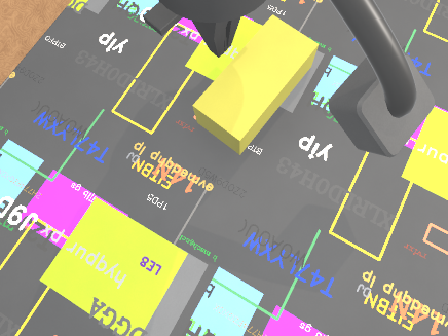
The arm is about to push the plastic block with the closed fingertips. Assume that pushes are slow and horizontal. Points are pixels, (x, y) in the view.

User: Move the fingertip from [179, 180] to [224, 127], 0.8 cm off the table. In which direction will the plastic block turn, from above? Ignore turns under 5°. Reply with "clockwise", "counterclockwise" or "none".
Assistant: none
